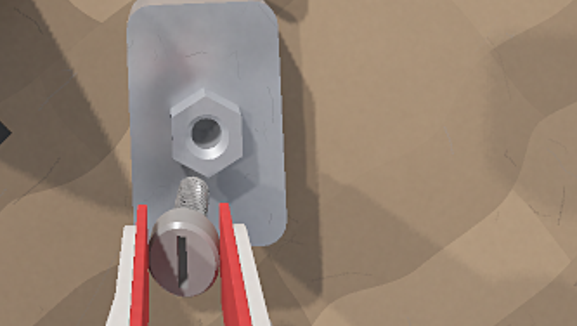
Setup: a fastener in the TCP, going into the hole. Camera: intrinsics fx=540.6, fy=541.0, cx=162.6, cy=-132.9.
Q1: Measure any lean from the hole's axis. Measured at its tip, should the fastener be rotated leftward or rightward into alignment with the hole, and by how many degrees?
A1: Leftward, 9°
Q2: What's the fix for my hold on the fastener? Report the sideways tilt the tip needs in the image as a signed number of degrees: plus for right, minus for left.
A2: -9°
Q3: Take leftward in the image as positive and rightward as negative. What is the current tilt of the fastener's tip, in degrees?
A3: -9°
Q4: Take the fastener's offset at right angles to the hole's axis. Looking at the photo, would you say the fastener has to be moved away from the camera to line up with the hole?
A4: No
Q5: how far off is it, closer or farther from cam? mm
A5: farther, 7 mm
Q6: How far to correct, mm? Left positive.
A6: -5 mm
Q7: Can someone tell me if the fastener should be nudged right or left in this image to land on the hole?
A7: It should be nudged right.
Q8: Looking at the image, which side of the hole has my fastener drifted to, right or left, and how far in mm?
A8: Left, 5 mm
